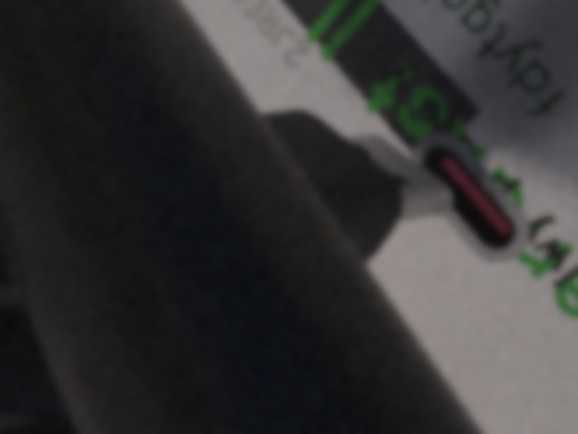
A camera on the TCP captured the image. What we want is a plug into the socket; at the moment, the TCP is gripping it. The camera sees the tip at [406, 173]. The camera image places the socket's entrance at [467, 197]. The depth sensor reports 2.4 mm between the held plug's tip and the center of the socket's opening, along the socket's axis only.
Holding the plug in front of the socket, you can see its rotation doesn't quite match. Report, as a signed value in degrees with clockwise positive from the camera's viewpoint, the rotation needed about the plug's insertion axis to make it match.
+14 degrees
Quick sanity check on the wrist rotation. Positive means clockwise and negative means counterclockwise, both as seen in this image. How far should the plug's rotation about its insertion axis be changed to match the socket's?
14°
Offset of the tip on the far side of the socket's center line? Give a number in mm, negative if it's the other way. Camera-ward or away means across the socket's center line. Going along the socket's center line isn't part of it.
2.1
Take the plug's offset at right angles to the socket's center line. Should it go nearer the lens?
Yes
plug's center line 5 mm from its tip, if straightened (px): [351, 185]
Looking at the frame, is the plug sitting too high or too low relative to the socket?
Too high
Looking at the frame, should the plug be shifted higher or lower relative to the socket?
Lower
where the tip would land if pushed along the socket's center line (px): [432, 168]
